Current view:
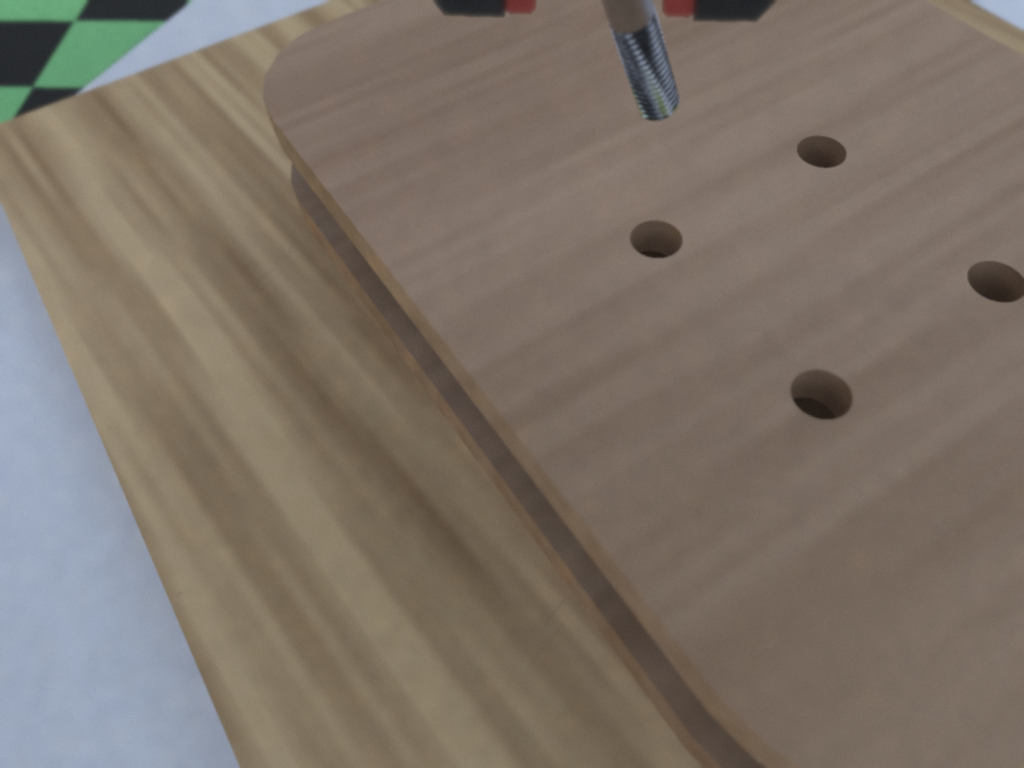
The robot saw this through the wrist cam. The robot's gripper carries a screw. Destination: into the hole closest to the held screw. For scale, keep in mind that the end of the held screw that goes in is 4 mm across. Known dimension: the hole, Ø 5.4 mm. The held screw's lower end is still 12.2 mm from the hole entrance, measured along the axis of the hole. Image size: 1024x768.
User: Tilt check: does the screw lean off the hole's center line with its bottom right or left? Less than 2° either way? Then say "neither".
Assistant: right
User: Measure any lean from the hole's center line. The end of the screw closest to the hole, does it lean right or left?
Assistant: It leans right.
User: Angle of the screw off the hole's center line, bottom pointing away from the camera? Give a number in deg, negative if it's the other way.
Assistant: +14
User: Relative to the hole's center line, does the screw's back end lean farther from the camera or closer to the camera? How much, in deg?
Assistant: closer, 14°
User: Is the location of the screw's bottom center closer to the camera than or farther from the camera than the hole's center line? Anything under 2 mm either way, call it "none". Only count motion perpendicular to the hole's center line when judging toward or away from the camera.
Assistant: farther
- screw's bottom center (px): (659, 105)
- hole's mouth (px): (656, 239)
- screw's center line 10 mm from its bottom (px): (634, 25)
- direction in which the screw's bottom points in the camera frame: [0.36, 0.37, 0.85]
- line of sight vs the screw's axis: 42°
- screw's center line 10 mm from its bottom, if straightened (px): (673, 4)
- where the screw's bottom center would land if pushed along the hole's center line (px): (646, 202)
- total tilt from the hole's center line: 22°
